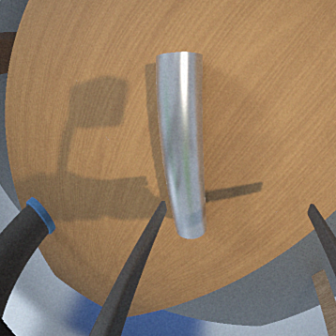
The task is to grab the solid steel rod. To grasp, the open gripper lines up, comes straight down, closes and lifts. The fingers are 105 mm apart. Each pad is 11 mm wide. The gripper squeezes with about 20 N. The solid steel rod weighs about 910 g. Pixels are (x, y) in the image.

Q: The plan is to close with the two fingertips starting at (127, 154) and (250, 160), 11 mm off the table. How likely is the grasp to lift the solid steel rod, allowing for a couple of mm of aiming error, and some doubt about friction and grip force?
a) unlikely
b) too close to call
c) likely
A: c
